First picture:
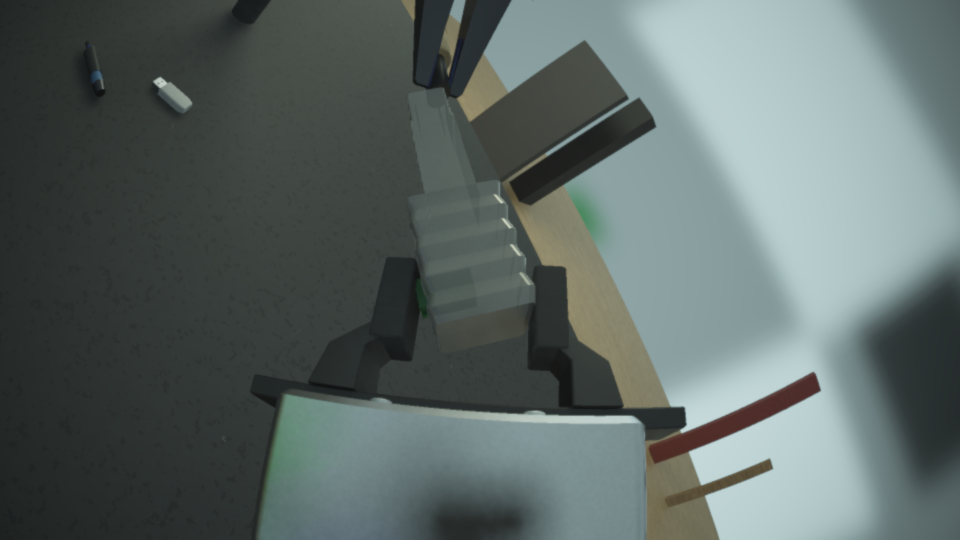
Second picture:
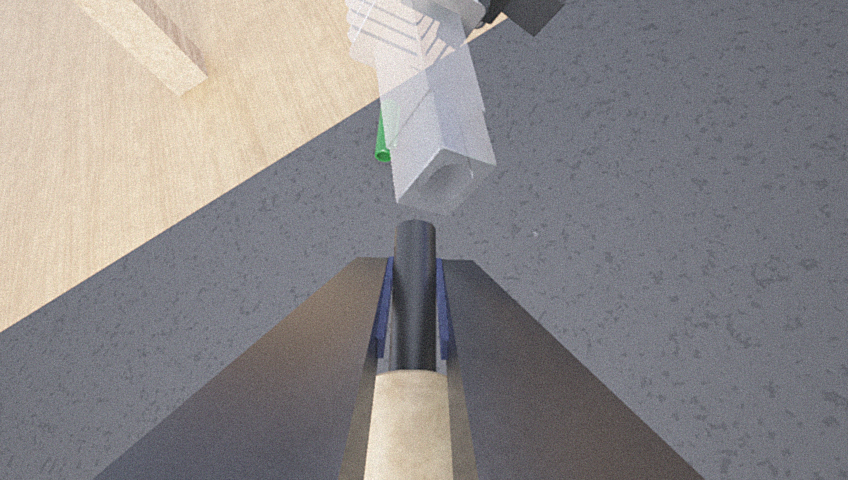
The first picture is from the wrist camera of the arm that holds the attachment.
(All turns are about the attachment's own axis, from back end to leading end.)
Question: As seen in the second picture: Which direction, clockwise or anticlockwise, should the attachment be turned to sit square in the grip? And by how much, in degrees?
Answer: 2° clockwise

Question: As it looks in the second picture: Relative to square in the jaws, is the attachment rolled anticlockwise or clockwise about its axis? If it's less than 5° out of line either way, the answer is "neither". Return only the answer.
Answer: neither

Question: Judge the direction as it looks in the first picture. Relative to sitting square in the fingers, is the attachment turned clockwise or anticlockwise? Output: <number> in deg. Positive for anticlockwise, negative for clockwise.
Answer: -2

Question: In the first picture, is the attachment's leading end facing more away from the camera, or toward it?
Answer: away
